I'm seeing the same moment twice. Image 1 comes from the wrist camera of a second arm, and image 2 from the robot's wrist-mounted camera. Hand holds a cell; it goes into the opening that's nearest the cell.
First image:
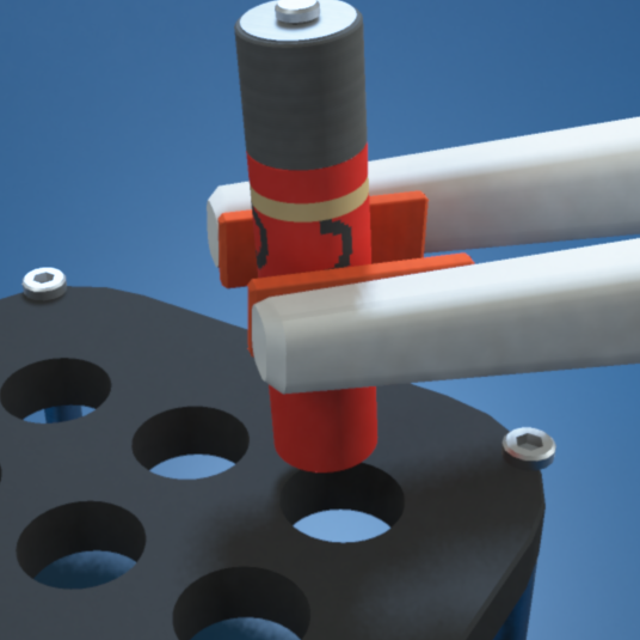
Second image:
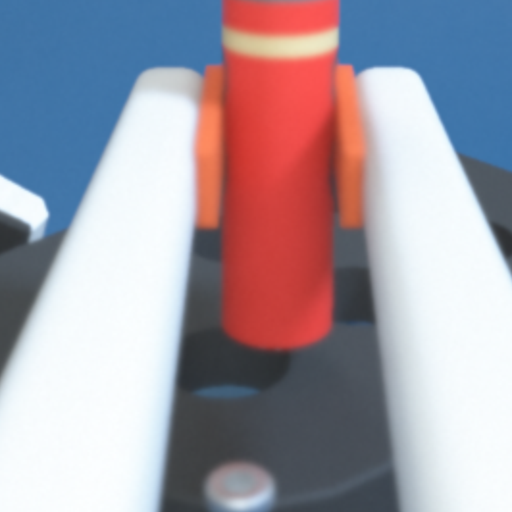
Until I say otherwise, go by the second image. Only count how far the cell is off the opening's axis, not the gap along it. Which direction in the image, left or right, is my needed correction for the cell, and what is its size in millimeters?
Left, 4.9 mm
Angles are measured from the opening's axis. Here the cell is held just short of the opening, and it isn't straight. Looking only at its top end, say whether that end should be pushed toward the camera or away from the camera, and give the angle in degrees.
Toward the camera, 3°
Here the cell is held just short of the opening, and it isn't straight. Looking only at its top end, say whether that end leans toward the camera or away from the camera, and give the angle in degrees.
Away from the camera, 3°
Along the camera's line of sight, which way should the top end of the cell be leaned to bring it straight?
Toward the camera
